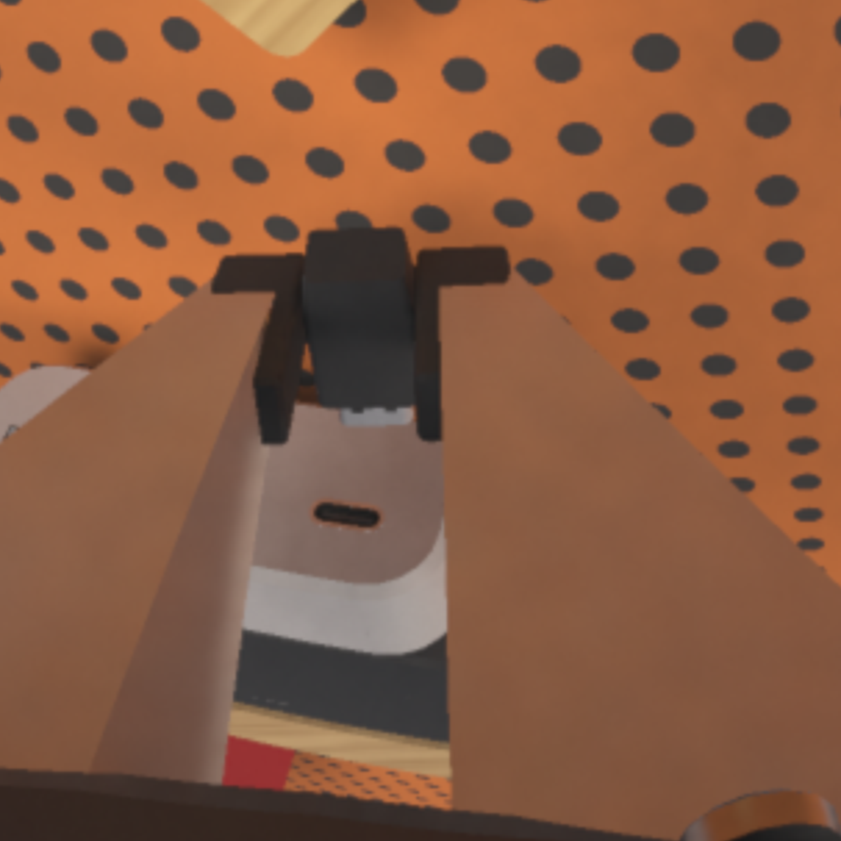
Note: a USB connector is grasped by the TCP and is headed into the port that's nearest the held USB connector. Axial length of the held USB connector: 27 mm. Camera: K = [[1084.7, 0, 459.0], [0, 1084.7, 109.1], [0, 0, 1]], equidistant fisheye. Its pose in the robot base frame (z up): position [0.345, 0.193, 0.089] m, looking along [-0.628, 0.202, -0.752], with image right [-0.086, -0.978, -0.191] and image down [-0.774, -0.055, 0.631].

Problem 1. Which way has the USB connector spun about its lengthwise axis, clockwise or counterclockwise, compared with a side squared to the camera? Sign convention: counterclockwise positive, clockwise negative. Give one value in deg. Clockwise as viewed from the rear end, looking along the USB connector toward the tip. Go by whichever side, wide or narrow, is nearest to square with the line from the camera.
-7

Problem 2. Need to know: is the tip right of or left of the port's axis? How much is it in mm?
right, 6.7 mm

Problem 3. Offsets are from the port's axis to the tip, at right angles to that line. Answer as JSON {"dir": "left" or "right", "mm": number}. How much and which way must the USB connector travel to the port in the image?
{"dir": "left", "mm": 6.7}

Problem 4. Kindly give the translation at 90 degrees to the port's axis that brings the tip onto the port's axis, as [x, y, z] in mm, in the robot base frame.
[0.0, 6.0, 3.0]

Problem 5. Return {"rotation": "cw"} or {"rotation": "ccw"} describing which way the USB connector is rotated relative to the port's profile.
{"rotation": "ccw"}

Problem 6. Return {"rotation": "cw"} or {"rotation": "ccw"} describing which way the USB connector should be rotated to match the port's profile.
{"rotation": "cw"}

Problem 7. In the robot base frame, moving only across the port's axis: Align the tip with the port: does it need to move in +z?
yes

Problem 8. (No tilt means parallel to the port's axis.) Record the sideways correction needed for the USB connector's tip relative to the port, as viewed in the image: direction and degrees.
Right, 4°

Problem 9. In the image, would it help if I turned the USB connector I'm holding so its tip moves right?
Yes

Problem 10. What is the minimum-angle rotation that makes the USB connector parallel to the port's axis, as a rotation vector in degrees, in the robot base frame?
[0, -1, 4]

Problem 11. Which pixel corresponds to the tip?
(376, 417)

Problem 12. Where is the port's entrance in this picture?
(346, 515)

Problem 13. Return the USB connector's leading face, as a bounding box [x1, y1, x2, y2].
[340, 408, 412, 427]

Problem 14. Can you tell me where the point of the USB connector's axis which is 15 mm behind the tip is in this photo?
(364, 333)

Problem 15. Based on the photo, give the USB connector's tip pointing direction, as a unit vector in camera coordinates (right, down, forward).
[0.02, 0.78, 0.62]

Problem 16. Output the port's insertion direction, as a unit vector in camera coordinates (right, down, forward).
[0.09, 0.77, 0.63]

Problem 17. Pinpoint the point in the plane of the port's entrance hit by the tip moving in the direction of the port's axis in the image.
(398, 502)

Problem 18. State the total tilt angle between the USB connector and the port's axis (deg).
4 deg
